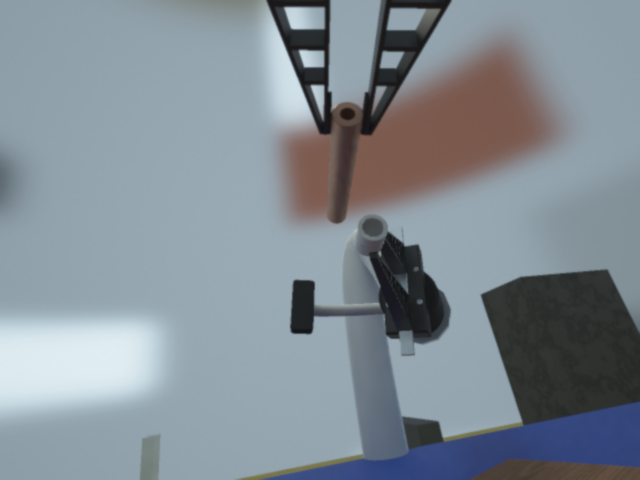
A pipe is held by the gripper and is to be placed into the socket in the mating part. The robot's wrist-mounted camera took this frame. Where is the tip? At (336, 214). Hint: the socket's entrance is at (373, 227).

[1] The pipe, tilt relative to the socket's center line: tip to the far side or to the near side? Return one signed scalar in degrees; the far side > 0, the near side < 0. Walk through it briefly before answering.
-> If it were straight, the pipe would be seen about 31° from end-on
It's seen about 25° from end-on
Its rear end leans 31 - 25 = 6° to the near side, so its tip points to the far side
Answer: 6

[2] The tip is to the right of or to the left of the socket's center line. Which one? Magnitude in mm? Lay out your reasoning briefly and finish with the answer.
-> Tip at (336, 214), socket at (373, 227)
Gap along the axis ≈ 12.1 mm
Pushed straight in, it lands at (335, 223)
Its miss has a component of 37.2 px left
Scale that way ≈ 1.45 px/mm
Offset = 37.2 / 1.45 = 25.7 mm
Answer: 25.7 mm left

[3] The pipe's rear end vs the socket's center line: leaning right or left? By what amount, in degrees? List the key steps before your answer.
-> Tip at (336, 214)
50 mm back along its center line: (341, 174)
If it were straight, that would be at (340, 166)
The difference has a component of 2.3 px right
At about 1.89 px/mm, that's 2.3 / 1.89 = 1.2 mm
Its rear end leans asin(1.2 / 50) = 1° that way, so its tip points left
Answer: 1 degree right
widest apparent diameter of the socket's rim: 21 px
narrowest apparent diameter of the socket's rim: 18 px
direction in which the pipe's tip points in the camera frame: [0.00, 0.36, 0.93]
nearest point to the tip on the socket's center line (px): (375, 218)
